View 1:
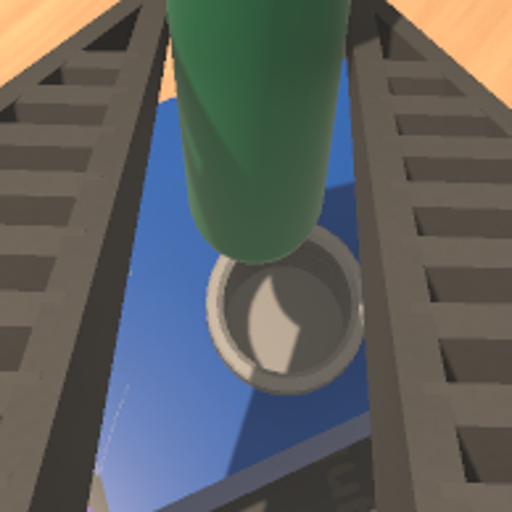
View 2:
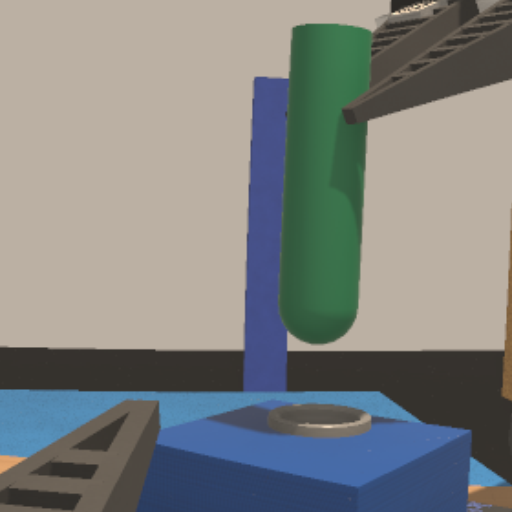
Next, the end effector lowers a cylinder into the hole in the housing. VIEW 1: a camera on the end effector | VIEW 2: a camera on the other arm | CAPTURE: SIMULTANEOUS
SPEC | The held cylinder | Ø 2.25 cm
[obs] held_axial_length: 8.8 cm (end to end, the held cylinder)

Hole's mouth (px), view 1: [287, 299]
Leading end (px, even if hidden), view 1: [255, 215]
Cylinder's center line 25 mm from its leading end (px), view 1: [256, 153]
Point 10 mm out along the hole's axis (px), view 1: [290, 281]
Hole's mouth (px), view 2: [319, 414]
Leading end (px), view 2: [316, 343]
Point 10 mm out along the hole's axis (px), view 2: [320, 380]
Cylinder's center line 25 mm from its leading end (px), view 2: [320, 254]
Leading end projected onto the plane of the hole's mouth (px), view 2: [314, 421]
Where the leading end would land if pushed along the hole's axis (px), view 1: [253, 260]
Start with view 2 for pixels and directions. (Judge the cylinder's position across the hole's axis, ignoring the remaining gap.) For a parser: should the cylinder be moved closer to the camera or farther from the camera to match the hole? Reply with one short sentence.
It should be moved farther from the camera.
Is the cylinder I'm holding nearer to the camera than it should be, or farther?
It's nearer than it should be.
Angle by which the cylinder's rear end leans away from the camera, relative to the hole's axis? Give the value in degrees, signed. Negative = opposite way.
-1
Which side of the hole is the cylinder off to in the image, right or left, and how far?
Left, 1.6 mm
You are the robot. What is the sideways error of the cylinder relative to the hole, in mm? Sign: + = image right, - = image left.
-1.6 mm
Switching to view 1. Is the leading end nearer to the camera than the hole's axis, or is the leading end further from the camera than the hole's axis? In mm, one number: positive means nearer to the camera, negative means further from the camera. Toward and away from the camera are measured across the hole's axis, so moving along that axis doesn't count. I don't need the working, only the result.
-6.3
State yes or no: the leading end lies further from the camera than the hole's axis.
Yes
